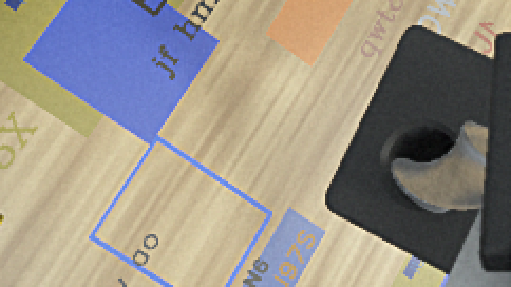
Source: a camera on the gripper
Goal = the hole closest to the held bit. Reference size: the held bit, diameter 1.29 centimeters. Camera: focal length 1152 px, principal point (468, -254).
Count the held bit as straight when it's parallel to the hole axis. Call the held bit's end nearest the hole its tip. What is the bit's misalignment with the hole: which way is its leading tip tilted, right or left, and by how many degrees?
Left, 32 degrees

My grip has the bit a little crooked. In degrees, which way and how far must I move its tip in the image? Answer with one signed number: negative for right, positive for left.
-32°

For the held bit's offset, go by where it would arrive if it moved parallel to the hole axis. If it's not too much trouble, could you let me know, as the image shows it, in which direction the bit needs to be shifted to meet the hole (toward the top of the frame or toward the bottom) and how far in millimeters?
Toward the top of the frame, 4 mm

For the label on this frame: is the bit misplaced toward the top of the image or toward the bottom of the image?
Bottom

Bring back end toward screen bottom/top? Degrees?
Toward screen bottom, 3°

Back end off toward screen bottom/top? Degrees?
Toward screen top, 3°

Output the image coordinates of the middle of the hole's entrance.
(422, 164)

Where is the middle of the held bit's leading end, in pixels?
(420, 185)

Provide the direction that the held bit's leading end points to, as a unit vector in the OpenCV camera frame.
[-0.39, 0.45, 0.80]

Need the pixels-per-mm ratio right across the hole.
5.5

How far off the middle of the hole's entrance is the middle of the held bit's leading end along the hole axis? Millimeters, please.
Can't tell exactly when looking along the axis: probably 0 to 13 mm. A side view would help.

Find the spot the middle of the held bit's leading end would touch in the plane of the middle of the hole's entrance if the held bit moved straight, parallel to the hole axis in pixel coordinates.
(423, 187)

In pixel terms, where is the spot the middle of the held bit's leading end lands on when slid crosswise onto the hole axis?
(419, 162)

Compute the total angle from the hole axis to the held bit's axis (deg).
32°
